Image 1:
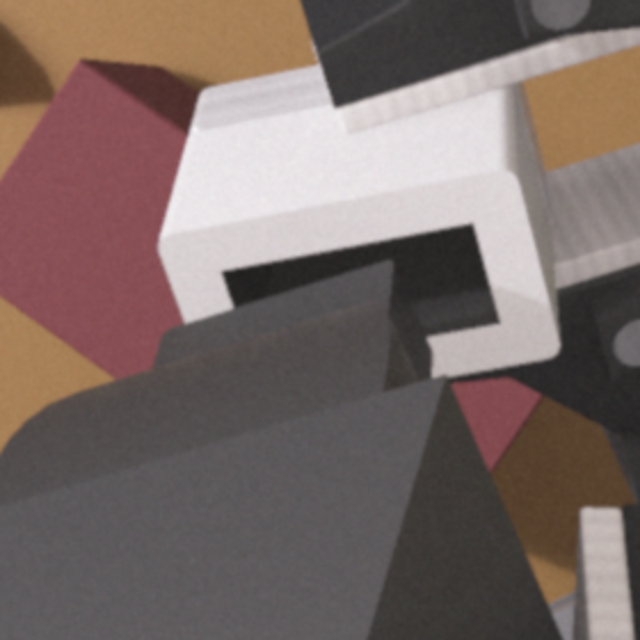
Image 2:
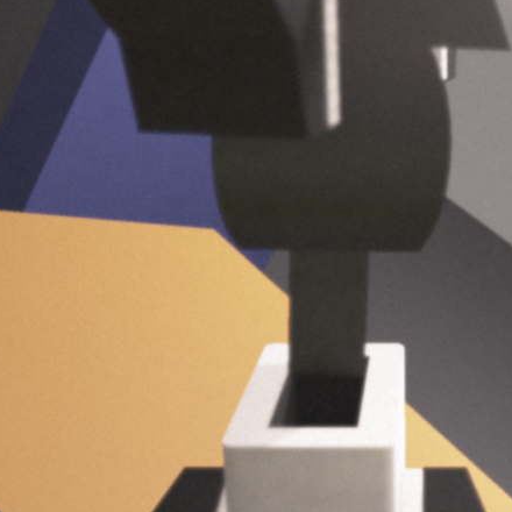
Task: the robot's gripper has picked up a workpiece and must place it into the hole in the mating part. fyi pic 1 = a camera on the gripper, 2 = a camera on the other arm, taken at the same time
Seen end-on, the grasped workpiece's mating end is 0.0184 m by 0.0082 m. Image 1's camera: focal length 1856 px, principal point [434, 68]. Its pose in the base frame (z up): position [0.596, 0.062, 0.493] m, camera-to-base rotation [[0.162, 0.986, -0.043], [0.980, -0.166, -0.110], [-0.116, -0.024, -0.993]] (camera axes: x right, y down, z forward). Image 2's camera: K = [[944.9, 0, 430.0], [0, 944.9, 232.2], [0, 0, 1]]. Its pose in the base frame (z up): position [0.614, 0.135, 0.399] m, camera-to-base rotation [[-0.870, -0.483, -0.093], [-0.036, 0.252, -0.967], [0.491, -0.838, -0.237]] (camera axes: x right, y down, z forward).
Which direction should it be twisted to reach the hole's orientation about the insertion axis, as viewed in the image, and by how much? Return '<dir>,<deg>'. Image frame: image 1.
clockwise,7
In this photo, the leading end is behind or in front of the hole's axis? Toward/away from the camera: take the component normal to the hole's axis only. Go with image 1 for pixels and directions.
behind
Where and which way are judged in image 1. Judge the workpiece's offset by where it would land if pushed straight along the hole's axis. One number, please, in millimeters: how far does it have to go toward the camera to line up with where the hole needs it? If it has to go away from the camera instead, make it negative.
+2 mm
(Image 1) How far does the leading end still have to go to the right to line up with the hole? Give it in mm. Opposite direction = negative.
4
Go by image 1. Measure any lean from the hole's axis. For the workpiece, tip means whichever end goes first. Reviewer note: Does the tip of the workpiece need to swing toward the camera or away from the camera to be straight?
The tip needs to swing 3° toward the camera.
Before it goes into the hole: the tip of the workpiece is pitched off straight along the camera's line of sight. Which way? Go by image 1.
Away from the lens
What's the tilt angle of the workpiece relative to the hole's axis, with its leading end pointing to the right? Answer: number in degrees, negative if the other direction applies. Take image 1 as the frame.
1
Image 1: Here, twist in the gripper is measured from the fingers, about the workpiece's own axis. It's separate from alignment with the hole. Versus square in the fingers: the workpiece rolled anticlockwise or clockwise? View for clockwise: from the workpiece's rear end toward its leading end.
anticlockwise
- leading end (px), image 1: [298, 336]
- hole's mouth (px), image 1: [361, 297]
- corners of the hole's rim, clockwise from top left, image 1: [220, 271], [473, 222], [501, 323], [254, 369]
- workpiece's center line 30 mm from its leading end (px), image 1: [249, 612]
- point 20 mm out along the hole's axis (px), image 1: [344, 471]
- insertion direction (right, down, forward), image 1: [0.02, -0.46, 0.89]
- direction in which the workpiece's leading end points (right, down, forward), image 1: [0.03, -0.42, 0.91]
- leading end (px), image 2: [324, 346]
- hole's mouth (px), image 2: [323, 388]
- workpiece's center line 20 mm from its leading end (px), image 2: [328, 176]
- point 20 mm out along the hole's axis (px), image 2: [317, 214]
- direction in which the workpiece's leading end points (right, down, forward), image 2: [-0.05, 0.97, 0.25]
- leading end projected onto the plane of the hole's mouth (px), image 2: [325, 371]
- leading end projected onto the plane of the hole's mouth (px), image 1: [302, 311]
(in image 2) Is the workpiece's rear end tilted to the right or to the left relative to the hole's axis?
right
